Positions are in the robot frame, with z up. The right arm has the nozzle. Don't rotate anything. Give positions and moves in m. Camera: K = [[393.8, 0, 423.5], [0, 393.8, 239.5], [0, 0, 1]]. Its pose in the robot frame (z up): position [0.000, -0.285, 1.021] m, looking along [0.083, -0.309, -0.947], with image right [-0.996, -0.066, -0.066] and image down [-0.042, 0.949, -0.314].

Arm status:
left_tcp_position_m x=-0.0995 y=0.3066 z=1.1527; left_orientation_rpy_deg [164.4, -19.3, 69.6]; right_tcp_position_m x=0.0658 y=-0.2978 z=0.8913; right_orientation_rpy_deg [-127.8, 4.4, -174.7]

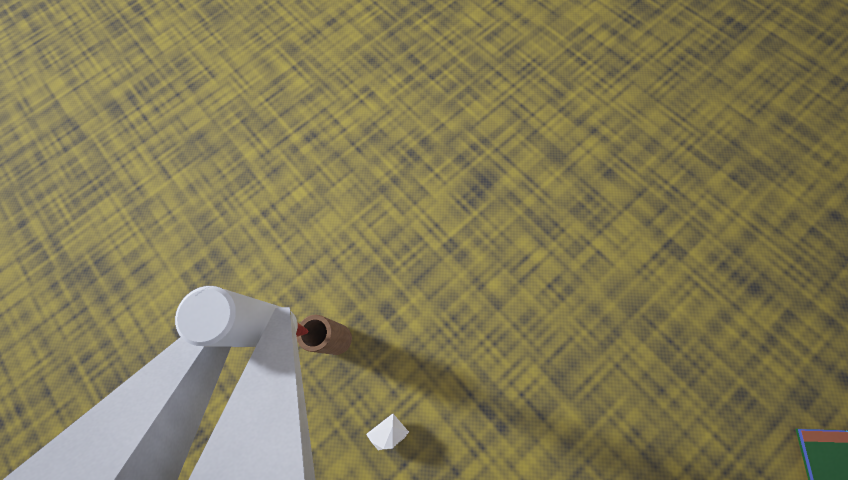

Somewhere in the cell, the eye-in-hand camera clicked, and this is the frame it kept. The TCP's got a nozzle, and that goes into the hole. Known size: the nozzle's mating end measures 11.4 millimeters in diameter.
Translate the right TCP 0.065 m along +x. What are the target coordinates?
x=0.1308 y=-0.2978 z=0.8913

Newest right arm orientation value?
[-127.8, 4.4, -174.7]
